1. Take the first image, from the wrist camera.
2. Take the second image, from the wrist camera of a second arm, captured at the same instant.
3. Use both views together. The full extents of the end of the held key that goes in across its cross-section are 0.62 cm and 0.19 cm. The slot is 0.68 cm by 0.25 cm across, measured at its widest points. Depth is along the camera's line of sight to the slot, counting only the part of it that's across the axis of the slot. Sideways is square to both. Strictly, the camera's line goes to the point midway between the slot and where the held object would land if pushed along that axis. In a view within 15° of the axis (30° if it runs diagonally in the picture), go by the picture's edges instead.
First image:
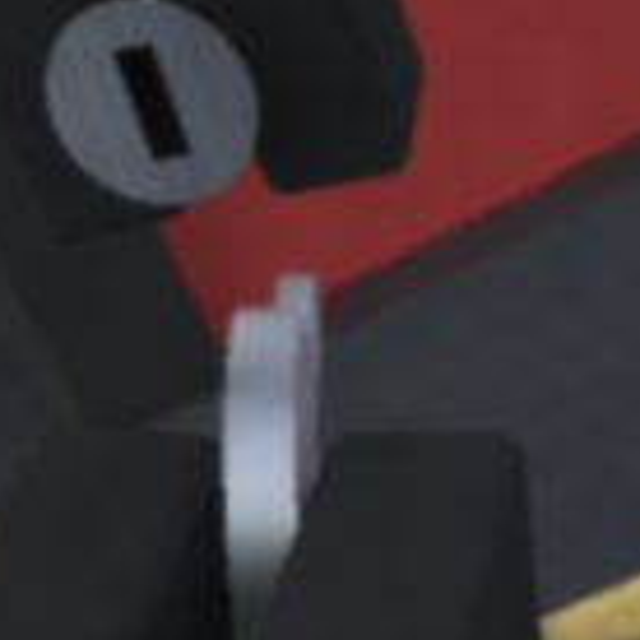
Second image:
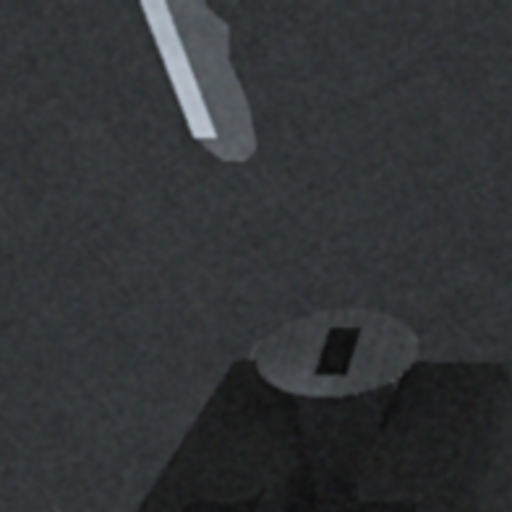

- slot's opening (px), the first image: [152, 103]
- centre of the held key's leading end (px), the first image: [302, 311]
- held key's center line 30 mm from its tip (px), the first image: [280, 524]
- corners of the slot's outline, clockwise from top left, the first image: [111, 50], [151, 41], [193, 154], [153, 162]
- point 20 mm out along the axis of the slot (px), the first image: [70, 220]
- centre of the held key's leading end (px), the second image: [239, 155]
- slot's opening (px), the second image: [338, 351]
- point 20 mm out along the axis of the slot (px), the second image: [290, 102]
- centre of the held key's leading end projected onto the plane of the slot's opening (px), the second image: [267, 281]
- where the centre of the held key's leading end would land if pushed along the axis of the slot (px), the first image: [333, 244]

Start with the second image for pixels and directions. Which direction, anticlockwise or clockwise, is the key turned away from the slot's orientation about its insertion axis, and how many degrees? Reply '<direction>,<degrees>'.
clockwise,16

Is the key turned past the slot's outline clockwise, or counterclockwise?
clockwise

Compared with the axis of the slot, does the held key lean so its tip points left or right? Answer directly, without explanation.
right

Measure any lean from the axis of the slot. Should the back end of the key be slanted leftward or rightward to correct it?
It should be slanted rightward.

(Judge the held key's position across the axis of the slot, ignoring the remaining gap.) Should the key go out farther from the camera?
No

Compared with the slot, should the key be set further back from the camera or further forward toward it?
Further forward
